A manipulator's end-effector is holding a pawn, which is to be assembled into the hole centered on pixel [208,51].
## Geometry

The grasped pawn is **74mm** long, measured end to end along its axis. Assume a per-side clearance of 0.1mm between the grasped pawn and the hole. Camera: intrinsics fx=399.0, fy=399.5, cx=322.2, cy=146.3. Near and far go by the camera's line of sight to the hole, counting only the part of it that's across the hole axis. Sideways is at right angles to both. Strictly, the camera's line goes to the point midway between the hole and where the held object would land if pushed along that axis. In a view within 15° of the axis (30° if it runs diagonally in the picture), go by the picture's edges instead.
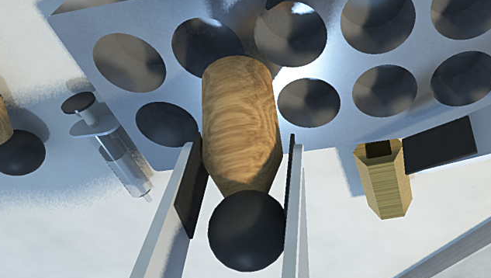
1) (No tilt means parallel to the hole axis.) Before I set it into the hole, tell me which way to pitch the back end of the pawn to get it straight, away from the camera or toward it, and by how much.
Toward the camera by 5°
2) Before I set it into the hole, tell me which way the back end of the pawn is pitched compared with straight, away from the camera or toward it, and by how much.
Away from the camera by 5°
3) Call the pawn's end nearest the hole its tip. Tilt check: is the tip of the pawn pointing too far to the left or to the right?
left
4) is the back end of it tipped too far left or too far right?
right
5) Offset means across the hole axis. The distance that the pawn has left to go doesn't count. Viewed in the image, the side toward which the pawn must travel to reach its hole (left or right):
Left
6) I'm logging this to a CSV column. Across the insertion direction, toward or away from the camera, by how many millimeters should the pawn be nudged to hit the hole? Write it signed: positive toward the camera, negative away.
6
